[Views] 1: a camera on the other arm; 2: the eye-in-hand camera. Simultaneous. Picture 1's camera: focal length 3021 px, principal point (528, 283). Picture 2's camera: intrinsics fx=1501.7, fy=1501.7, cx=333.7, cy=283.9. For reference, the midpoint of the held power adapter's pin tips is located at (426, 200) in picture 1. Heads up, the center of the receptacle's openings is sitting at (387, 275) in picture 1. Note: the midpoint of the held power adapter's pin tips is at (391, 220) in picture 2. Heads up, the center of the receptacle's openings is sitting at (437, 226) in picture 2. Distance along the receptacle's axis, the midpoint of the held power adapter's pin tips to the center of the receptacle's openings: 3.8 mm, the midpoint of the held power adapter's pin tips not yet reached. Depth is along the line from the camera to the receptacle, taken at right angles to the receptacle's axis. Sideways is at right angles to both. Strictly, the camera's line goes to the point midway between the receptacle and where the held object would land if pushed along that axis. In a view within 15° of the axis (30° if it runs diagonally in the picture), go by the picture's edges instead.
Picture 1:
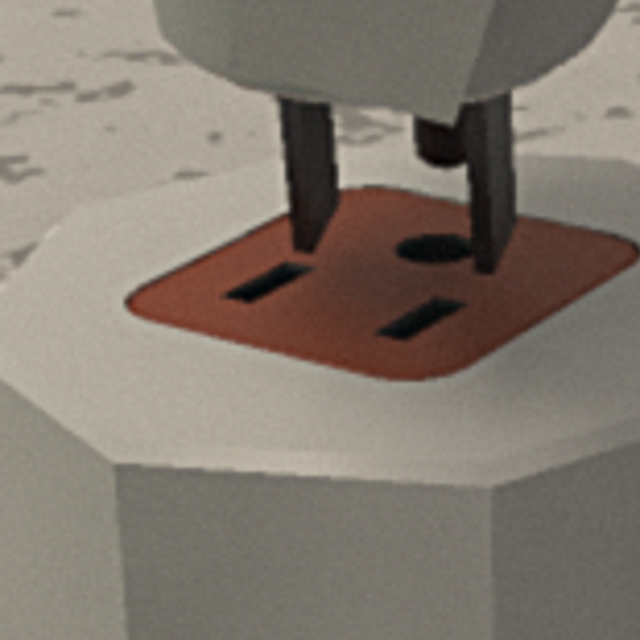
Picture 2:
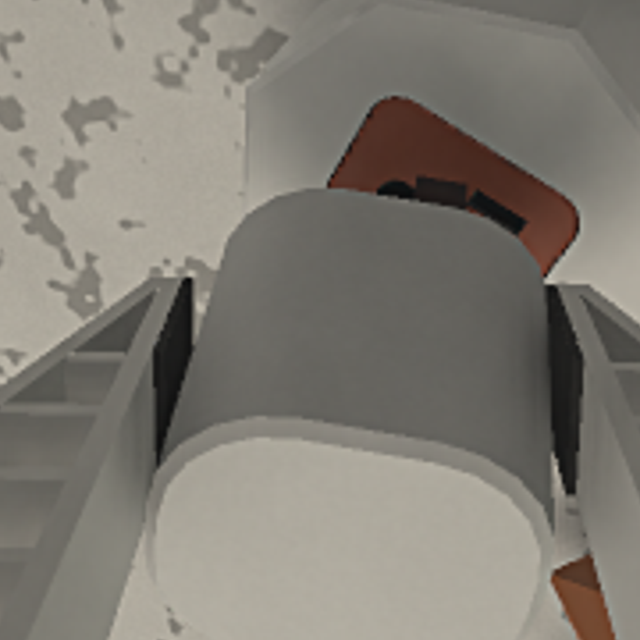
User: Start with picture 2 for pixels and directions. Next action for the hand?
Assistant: Tilt the held power adapter's back end 12 deg to the left and 6 deg away from the viewer, pivoting on its leading end. Turn it 18 deg clockwise, as seen from its back end. Shift the held power adapter 5.3 mm to the right. Then guide it straight in.
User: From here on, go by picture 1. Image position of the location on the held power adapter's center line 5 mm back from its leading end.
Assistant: (422, 140)
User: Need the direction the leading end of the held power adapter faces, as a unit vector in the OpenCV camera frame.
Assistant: [0.04, 0.81, 0.58]
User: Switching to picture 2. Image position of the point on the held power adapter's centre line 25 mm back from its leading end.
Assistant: (375, 337)
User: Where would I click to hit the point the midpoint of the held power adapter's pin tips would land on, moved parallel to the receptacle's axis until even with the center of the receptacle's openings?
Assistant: (400, 205)
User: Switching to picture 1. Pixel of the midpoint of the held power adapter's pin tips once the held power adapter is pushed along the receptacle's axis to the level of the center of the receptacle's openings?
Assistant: (427, 250)
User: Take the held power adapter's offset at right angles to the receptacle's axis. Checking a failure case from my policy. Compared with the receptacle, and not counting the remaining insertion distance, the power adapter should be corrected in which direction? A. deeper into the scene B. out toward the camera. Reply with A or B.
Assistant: B
